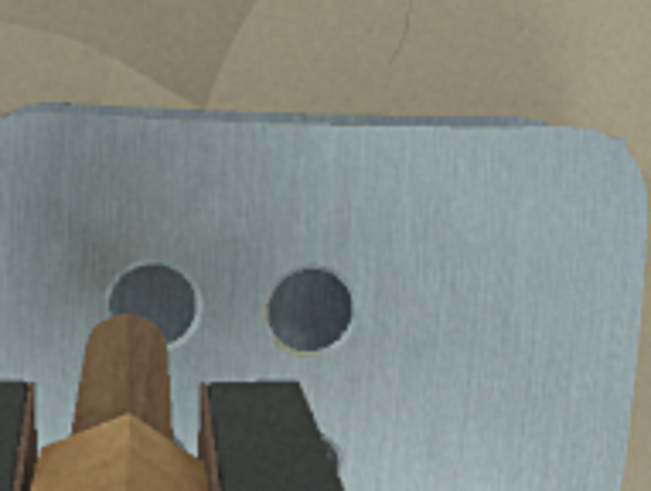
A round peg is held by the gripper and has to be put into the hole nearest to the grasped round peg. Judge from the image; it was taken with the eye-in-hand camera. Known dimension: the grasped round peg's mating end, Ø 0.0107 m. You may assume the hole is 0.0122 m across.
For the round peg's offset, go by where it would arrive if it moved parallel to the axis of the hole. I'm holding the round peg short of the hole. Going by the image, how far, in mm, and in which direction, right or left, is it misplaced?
3.6 mm, left
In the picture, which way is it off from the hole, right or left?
left
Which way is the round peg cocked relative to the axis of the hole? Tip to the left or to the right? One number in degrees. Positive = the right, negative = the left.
0.4
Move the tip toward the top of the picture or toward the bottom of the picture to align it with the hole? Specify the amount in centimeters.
Up, 0.35 cm
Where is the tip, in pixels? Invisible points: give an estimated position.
x=126, y=350
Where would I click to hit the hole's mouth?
x=153, y=307
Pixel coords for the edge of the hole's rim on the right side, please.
x=196, y=306
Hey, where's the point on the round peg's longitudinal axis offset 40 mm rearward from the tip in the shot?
x=120, y=457
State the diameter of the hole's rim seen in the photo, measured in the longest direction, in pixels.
88 px
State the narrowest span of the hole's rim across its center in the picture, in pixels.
83 px
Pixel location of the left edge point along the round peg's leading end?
x=95, y=350
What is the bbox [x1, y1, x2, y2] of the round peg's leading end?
[95, 320, 158, 379]
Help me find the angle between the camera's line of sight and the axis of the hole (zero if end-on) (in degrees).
12.3°
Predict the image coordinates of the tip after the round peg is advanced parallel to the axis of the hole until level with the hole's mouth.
x=127, y=330
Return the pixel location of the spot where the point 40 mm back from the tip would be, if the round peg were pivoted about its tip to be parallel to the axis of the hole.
x=123, y=444
